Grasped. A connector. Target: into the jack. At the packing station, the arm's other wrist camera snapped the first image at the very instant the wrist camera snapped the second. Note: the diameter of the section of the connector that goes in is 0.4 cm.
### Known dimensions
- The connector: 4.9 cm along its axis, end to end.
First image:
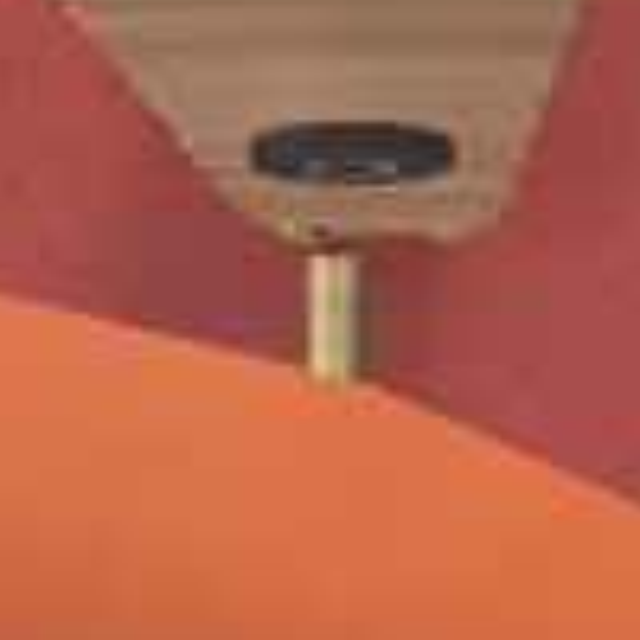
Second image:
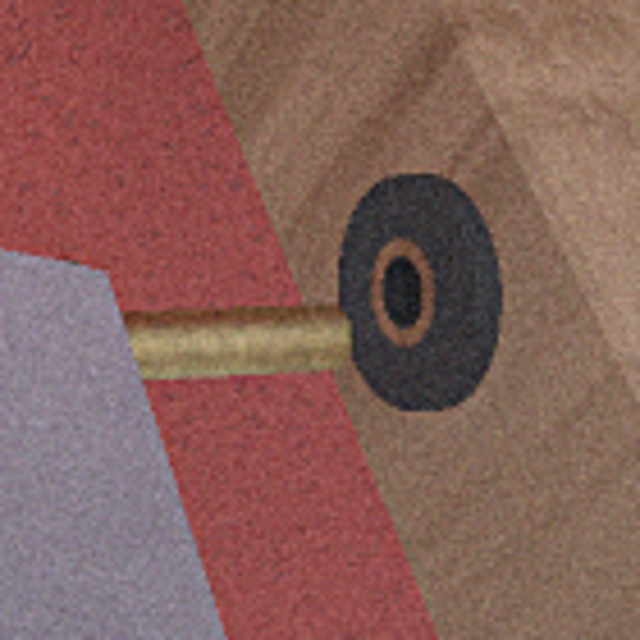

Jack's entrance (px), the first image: (351, 167)
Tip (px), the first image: (334, 249)
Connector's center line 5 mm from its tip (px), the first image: (333, 320)
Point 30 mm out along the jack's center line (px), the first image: (351, 578)
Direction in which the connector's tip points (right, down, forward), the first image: [0.00, -1.00, -0.06]
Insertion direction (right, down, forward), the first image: [0.00, -1.00, -0.06]
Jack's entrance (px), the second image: (402, 292)
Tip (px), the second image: (340, 337)
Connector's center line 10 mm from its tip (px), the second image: (194, 343)
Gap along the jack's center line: 6.5 mm
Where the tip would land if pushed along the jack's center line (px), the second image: (431, 333)
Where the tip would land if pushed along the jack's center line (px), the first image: (335, 158)

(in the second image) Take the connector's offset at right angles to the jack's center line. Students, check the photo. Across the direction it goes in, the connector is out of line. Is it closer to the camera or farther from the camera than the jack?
Closer

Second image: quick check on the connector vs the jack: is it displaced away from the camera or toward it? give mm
toward the camera, 2.8 mm

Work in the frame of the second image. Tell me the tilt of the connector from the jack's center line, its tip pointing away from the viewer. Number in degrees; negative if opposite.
-0.1

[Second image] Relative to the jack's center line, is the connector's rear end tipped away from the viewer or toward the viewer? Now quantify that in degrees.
0.1 degrees away

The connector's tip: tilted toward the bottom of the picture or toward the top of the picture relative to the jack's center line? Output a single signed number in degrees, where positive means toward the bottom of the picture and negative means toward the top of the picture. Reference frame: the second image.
0.0

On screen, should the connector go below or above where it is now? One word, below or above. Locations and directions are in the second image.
above

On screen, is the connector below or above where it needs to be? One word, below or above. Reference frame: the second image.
below
